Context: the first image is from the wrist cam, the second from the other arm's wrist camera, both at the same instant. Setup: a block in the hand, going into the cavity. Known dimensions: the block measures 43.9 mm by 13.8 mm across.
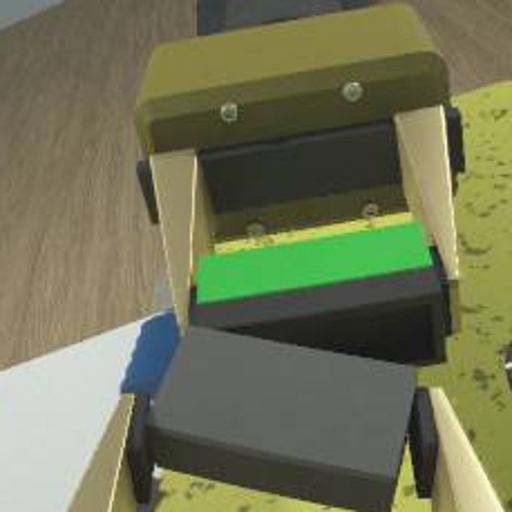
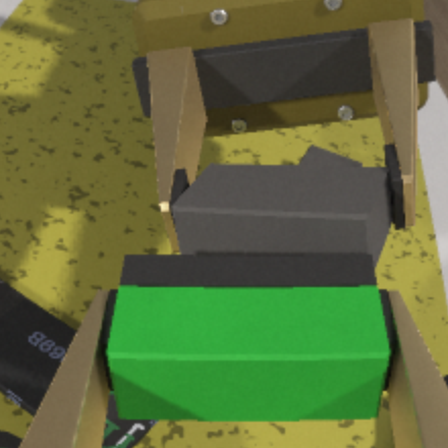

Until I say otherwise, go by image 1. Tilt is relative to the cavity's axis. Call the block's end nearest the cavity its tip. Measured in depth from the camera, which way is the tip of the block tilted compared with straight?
Toward the camera
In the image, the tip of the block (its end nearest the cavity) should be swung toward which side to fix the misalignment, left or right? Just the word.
left
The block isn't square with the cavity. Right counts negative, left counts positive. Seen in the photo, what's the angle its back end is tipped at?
19°
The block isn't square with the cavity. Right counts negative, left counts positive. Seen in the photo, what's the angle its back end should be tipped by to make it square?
-19°
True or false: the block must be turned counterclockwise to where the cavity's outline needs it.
True
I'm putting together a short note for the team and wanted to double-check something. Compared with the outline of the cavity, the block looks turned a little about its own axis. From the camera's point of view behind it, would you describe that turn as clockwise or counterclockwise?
Clockwise
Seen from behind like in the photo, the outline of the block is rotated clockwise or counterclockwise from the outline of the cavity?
clockwise
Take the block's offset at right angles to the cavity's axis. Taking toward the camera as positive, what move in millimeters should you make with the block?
-4.5 mm
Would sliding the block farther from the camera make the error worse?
No
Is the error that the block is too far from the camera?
No
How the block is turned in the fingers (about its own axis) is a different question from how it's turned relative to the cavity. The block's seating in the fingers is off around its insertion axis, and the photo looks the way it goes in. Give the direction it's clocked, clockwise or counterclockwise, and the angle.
counterclockwise, 2°
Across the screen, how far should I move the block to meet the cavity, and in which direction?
4.6 mm to the right
